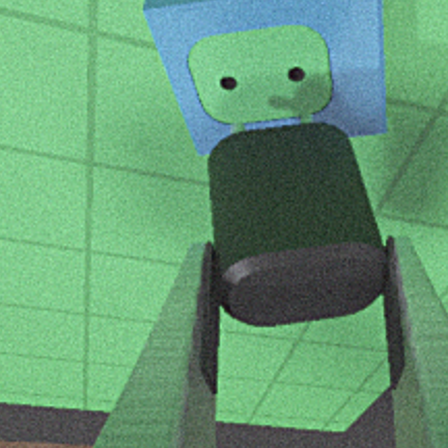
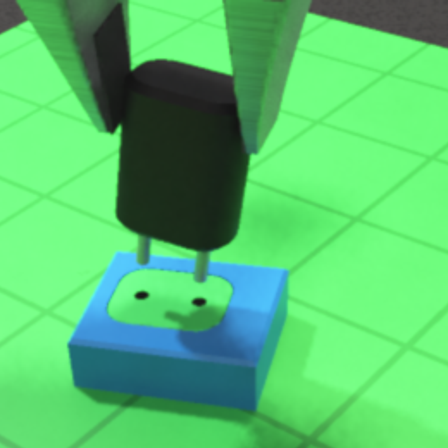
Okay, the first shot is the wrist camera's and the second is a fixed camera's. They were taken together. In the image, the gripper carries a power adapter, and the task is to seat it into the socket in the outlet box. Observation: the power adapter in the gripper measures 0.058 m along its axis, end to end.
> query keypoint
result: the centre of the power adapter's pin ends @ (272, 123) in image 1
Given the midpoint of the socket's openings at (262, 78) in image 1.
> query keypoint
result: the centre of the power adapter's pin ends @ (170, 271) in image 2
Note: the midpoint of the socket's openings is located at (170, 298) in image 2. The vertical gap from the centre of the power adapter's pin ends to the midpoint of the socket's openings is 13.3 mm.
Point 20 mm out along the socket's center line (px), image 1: (261, 129)
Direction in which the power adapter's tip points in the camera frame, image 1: [-0.15, -0.76, 0.63]
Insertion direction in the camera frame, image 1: [-0.02, -0.83, 0.56]
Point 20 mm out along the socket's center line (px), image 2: (166, 243)
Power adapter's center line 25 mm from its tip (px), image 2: (179, 196)
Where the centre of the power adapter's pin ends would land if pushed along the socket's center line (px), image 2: (173, 307)
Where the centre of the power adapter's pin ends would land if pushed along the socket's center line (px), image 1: (273, 90)

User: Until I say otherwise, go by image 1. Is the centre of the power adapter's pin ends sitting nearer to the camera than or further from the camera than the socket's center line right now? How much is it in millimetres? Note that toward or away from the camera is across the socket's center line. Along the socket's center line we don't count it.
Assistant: 4.0 mm further

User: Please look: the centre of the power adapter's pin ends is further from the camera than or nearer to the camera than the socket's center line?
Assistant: Further

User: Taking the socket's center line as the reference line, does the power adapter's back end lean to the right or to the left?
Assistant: Right

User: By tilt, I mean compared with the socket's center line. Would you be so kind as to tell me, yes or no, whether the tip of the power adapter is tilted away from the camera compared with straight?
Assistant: Yes

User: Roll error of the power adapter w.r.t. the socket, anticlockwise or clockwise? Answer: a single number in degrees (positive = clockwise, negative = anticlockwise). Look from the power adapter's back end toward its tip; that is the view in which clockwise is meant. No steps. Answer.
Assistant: 7

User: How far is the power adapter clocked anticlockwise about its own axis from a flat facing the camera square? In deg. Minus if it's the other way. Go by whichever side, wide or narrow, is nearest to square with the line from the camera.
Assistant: -5

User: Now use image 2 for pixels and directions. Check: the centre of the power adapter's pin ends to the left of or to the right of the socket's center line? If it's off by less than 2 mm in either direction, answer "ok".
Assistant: ok
